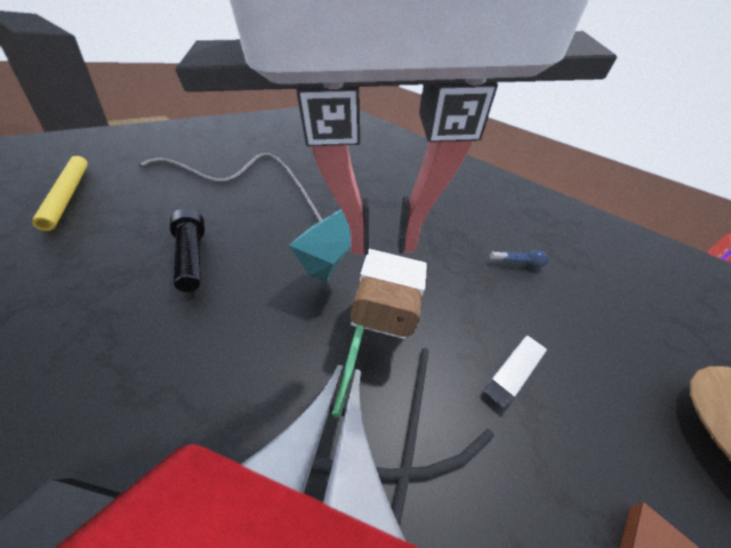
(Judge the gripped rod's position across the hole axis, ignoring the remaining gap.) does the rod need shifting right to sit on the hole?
yes

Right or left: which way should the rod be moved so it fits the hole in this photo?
right

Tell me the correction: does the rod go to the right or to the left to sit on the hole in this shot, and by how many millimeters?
To the right, 22.0 millimeters

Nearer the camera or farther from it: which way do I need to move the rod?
Nearer the camera.
